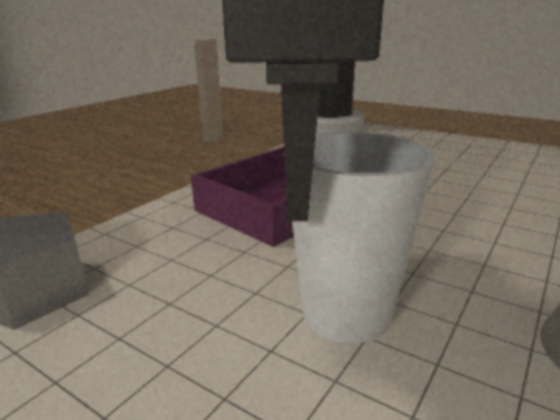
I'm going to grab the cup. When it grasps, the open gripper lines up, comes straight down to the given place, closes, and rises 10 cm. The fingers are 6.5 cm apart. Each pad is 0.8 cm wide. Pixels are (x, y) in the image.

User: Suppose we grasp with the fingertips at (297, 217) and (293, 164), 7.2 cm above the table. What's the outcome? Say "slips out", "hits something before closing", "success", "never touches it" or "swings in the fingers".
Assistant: slips out
